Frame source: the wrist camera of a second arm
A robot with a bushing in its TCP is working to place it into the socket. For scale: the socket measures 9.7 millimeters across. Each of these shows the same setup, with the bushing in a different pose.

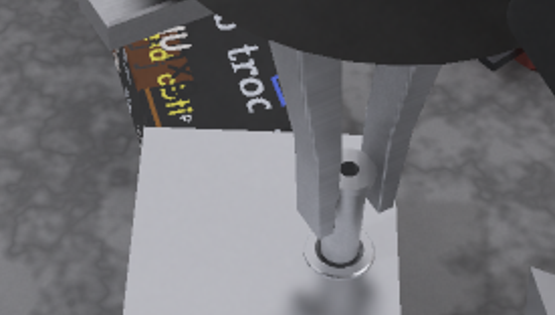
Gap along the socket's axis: 0.1 mm

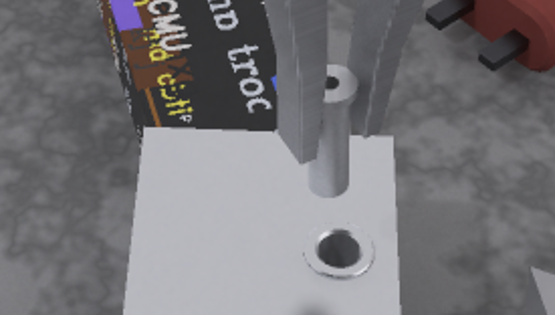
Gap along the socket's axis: 24.6 mm
